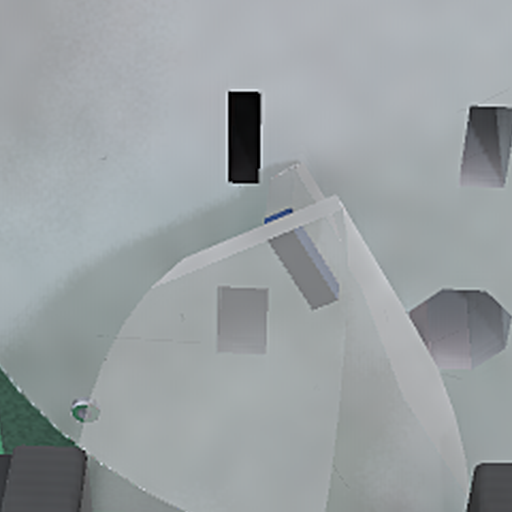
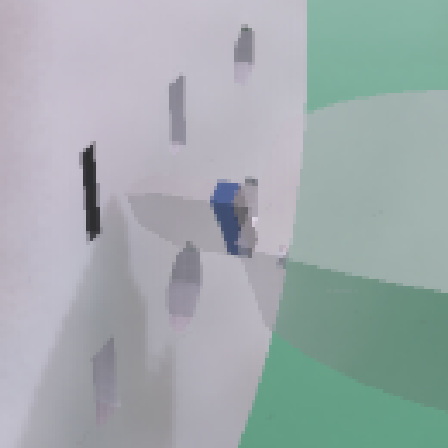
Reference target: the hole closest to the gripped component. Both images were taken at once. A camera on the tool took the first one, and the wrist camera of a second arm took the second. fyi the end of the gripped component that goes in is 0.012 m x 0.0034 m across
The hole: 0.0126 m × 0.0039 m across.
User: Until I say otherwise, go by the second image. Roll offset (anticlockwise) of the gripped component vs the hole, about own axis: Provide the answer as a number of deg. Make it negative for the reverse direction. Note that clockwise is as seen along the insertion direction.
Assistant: 30
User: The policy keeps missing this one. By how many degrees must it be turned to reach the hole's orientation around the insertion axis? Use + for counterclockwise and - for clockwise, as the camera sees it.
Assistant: -30°
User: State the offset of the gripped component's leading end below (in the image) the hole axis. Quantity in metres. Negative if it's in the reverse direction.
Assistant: 0.001
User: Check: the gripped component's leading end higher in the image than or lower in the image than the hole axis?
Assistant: Lower
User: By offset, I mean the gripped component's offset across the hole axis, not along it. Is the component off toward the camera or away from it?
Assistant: away
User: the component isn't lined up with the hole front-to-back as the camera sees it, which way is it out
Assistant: back, away from the camera
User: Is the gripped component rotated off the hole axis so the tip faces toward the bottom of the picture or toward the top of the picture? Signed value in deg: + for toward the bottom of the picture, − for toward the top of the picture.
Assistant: -1
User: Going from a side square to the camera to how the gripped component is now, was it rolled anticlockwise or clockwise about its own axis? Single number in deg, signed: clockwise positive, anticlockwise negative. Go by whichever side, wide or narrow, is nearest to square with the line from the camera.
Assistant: 33
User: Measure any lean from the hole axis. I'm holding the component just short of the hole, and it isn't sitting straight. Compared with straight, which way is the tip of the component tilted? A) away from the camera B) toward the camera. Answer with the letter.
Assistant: A
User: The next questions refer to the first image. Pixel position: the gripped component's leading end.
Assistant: (308, 185)
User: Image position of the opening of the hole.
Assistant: (244, 138)
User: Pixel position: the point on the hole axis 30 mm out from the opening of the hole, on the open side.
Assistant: (230, 300)
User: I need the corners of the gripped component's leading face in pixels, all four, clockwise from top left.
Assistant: (289, 167), (302, 161), (328, 203), (314, 209)
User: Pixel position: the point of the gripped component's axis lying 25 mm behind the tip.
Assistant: (296, 320)
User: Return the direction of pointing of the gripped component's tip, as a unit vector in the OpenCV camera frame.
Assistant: [0.09, -0.78, 0.62]
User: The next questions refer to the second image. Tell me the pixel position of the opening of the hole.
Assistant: (91, 193)
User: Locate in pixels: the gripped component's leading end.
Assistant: (134, 204)
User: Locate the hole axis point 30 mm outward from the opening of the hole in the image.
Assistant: (317, 223)
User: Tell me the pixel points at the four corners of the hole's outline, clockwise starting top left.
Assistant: (80, 152), (94, 141), (100, 231), (87, 244)
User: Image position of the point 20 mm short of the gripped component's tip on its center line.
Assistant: (275, 226)
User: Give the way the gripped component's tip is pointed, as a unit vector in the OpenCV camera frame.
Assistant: [-0.95, -0.16, 0.28]
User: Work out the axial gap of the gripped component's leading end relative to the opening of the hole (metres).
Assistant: 0.002
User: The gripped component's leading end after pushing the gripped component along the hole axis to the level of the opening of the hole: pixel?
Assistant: (119, 202)
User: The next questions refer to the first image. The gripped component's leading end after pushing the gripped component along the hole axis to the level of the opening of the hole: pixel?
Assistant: (309, 175)
